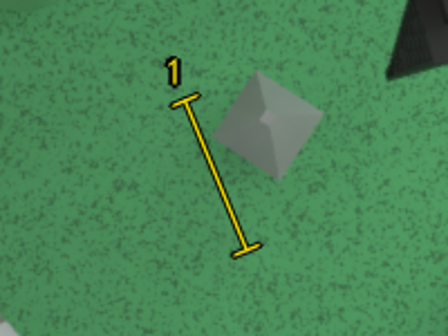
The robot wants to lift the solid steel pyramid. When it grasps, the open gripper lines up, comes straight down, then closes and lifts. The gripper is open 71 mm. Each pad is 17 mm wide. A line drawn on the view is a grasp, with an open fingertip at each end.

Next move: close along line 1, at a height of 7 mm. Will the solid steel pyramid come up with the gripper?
No.
